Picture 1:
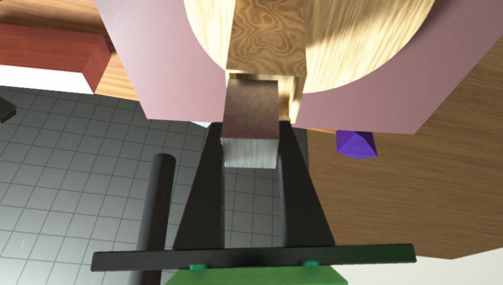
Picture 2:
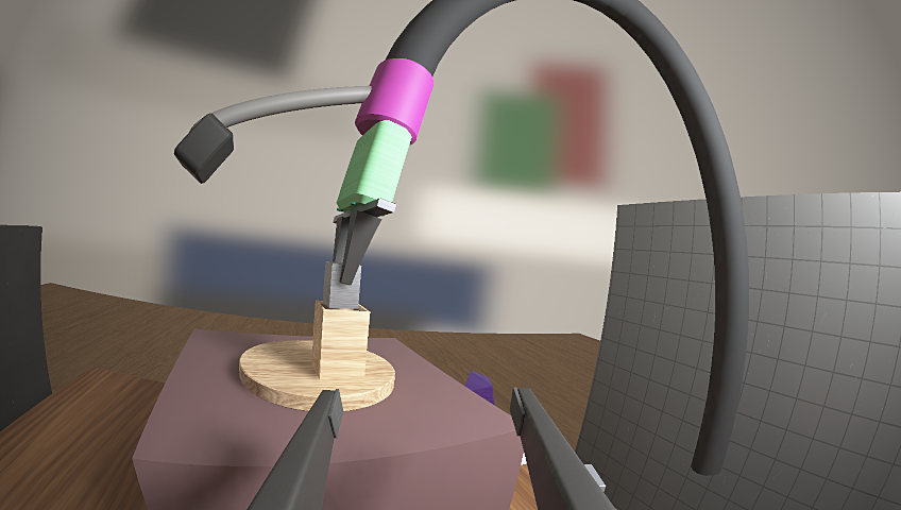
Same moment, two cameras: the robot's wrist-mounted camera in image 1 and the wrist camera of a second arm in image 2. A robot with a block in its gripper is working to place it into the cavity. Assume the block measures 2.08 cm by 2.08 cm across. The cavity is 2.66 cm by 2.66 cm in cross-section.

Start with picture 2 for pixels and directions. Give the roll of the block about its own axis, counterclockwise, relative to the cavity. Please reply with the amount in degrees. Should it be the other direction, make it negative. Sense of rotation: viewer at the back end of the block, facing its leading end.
2
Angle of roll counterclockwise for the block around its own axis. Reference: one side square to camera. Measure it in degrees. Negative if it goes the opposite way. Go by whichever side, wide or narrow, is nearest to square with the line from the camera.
16
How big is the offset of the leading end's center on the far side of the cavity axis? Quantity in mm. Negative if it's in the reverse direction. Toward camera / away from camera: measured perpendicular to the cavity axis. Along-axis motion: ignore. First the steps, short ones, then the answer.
Picture 2: leading end at [340, 305], cavity at [341, 305]
Picture 1: leading end at [252, 96], cavity at [263, 99]
Let g be the gap along the axis, d the offset away from picture 2's camera, and s the offset to the right in picture 2
s ≈ -1.2 mm
In picture 2 it looks 0.0 mm out along the axis: 0.98 g + 0.18 d = 0.0
In picture 1 it looks -4.9 mm across the axis (right is positive): 0.96 d - 0.29 s = -4.9
Solving: g = 1.0 mm, d = -5.5 mm
So: -5.5
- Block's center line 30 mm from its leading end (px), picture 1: [250, 154]
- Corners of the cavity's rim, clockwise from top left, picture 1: [233, 76], [298, 79], [289, 119], [235, 116]
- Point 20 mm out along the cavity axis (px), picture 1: [262, 136]
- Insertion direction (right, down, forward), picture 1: [0.05, -0.84, 0.54]
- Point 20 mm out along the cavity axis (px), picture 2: [344, 278]
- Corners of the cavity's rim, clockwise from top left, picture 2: [320, 301], [354, 303], [364, 310], [327, 308]
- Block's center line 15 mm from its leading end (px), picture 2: [341, 284]
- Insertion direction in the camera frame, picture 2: [-0.12, 0.99, 0.01]
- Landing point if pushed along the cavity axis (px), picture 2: [339, 307]
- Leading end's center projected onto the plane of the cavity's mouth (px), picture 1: [253, 95]
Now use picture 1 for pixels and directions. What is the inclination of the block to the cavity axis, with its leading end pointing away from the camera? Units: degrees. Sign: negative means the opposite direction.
1
